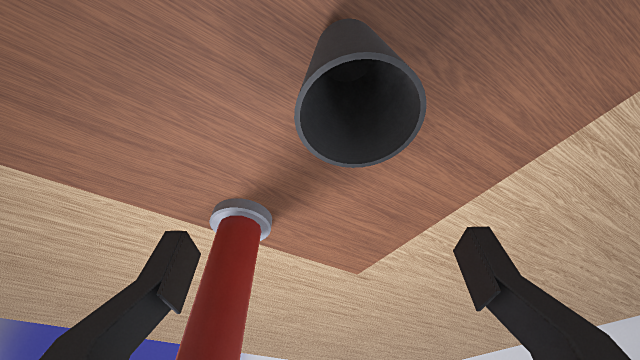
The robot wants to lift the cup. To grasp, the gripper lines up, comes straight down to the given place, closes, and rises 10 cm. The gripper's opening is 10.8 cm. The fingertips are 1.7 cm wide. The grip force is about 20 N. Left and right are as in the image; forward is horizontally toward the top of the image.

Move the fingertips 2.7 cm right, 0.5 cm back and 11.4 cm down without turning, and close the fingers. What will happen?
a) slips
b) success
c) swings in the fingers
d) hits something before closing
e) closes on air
b
